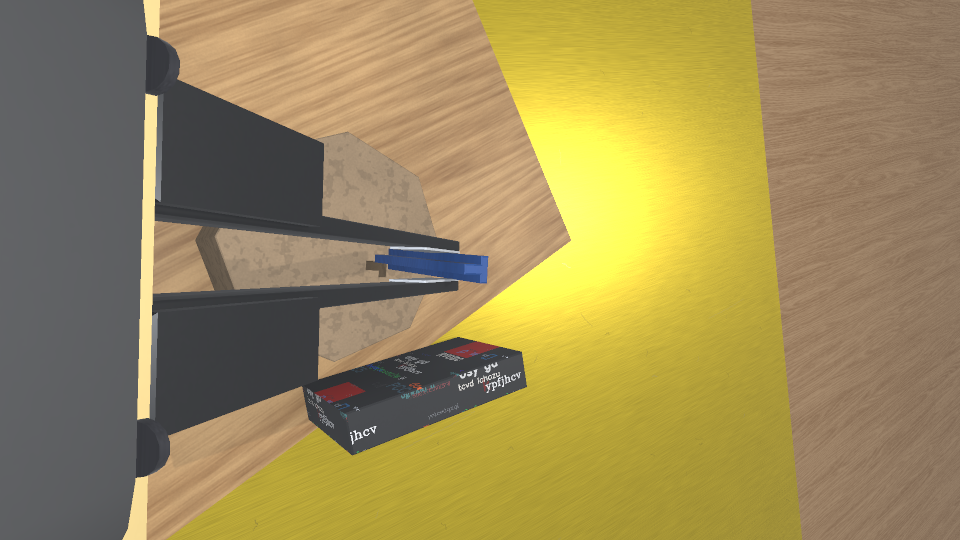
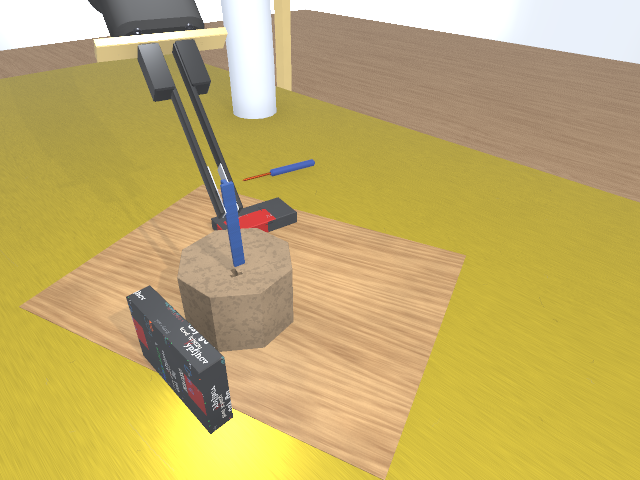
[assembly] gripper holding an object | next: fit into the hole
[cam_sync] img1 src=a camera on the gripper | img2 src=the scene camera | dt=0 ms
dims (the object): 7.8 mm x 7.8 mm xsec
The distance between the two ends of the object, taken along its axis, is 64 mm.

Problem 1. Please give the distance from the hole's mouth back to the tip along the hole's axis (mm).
7
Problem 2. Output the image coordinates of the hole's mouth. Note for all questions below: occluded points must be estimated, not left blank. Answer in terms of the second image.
[234, 272]
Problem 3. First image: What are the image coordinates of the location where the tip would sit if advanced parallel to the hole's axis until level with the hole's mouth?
[376, 258]
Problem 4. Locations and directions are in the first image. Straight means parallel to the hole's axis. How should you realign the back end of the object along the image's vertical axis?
Tilt it up
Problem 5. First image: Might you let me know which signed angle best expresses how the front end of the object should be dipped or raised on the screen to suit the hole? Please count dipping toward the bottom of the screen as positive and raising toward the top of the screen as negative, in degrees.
+3°
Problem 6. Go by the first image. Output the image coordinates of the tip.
[384, 258]
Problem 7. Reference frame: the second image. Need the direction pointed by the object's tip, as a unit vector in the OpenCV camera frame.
[0.02, 0.81, 0.58]
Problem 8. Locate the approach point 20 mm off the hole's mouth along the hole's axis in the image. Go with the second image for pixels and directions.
[232, 249]
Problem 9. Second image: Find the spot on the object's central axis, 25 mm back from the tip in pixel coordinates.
[233, 233]
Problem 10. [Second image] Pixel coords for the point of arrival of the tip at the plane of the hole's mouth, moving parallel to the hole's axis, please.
[238, 270]
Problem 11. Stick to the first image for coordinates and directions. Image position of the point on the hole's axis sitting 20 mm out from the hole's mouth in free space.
[398, 266]
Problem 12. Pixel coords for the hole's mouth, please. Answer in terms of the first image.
[376, 265]
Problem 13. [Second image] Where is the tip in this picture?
[237, 262]
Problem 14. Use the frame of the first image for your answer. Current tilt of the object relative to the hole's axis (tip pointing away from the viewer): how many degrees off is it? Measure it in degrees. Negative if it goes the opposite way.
0
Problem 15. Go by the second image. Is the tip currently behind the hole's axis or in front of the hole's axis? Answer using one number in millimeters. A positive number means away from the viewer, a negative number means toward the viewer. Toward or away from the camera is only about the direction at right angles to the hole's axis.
1
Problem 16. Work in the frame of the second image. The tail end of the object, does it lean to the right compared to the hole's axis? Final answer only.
no
